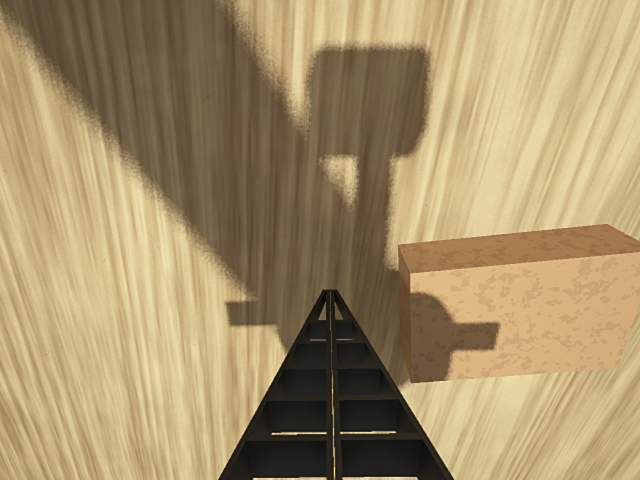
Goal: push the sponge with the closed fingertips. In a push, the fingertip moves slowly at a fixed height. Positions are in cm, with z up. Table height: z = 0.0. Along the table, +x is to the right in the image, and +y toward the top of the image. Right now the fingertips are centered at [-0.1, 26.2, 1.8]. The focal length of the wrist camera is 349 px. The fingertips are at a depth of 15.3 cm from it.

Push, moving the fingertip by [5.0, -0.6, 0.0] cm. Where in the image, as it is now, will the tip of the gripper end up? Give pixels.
[442, 305]

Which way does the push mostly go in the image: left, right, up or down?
right

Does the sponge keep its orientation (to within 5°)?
Yes.

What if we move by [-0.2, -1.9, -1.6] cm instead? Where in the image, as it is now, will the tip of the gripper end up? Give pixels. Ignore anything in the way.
[324, 307]

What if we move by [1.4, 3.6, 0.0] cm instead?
[367, 217]

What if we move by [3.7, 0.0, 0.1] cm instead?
[415, 296]

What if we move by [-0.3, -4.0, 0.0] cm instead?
[322, 362]

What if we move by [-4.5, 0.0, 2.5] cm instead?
[211, 331]
